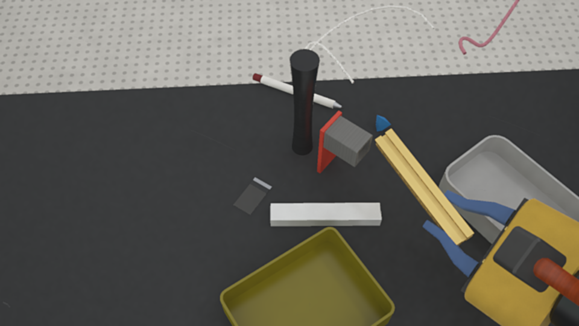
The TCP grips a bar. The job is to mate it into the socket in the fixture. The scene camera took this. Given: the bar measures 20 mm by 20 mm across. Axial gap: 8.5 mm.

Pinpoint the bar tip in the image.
[383, 137]

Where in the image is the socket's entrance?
[363, 151]

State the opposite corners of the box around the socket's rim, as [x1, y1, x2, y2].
[356, 139, 370, 163]

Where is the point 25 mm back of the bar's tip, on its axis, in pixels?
[398, 156]

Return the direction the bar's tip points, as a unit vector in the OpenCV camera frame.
[-0.52, -0.77, 0.37]

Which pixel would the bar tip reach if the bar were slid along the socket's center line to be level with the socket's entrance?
[376, 133]

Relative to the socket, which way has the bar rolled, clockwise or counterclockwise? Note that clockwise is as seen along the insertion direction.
Counterclockwise

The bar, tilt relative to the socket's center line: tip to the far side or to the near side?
Far side

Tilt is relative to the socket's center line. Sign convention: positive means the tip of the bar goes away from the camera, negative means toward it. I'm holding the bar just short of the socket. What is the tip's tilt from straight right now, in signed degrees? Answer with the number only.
6

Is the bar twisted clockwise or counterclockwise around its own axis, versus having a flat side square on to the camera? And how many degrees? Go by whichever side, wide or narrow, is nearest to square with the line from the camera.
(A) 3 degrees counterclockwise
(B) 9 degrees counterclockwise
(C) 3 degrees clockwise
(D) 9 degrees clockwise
D

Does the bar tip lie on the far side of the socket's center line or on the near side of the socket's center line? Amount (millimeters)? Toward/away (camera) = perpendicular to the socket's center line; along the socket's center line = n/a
Can't tell exactly from this view: probably between 0.0 mm and 18.0 mm to the far side. A closer look or another angle would help.

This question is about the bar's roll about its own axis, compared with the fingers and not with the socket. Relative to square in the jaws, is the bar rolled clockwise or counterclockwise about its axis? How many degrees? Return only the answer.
9 degrees clockwise

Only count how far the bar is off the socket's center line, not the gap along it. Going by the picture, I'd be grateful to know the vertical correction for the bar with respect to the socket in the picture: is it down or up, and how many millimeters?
Down, 22.8 mm

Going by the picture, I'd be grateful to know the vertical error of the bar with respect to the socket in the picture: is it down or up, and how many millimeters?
Up, 22.8 mm
